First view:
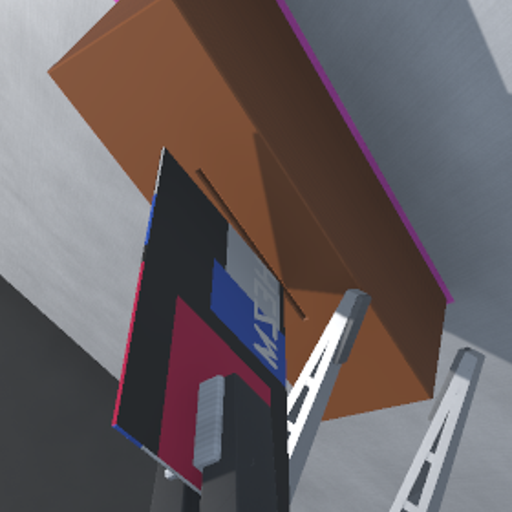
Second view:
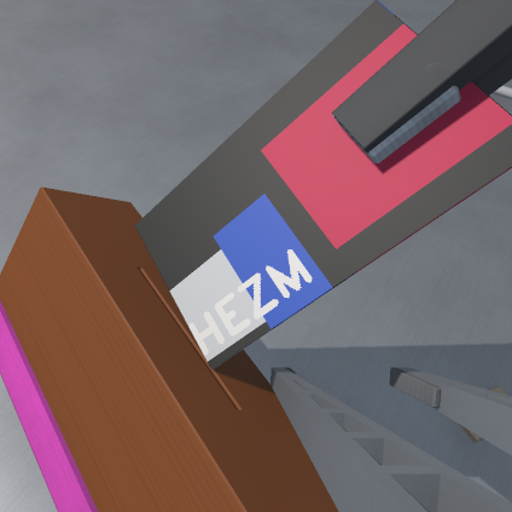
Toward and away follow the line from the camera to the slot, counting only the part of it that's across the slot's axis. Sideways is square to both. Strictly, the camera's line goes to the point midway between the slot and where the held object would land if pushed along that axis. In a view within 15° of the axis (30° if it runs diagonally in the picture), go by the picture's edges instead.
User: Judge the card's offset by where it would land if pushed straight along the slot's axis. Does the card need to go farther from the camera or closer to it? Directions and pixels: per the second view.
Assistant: Closer to the camera, by 7 mm.
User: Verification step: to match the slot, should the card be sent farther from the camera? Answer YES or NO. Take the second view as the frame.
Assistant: NO
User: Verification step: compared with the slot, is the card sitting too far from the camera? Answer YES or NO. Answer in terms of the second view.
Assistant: YES
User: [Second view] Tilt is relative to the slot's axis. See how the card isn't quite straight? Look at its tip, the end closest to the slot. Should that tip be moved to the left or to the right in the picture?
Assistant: Right
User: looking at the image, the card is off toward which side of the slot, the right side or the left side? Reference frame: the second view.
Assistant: the left side
